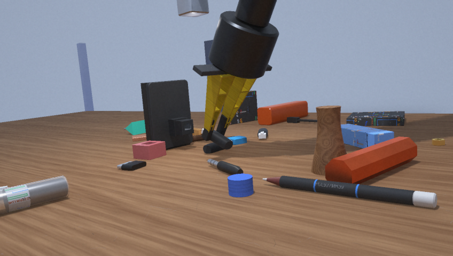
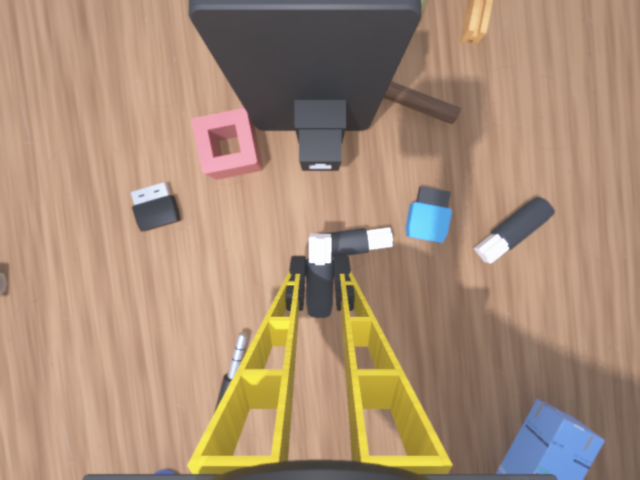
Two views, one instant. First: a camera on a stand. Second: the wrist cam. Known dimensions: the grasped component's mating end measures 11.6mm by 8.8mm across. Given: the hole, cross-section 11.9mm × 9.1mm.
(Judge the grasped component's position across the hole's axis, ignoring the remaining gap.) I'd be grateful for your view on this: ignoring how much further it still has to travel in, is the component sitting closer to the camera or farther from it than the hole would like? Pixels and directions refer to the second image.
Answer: farther
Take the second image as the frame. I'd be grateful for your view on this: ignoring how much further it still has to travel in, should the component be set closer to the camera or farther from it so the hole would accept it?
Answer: closer
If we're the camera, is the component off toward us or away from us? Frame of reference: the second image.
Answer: away from us
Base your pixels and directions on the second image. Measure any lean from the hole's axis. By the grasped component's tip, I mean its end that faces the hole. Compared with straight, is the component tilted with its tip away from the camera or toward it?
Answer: It's tilted with its tip toward the camera.
